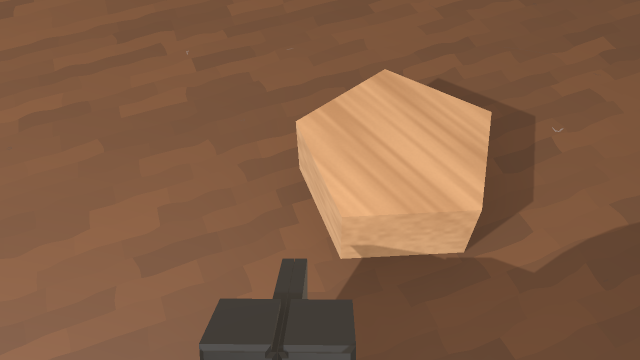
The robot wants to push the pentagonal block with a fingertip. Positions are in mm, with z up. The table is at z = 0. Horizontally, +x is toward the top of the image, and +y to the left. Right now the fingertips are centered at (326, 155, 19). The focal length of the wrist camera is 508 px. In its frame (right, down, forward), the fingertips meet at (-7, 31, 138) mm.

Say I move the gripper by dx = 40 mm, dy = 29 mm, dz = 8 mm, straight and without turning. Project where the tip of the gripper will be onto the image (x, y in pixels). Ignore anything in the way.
(204, 160)

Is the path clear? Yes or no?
Yes

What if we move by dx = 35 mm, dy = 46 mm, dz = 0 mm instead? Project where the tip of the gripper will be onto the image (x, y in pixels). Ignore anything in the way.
(151, 190)

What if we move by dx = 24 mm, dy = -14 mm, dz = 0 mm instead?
(344, 217)

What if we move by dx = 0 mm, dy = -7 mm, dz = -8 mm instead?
(322, 305)
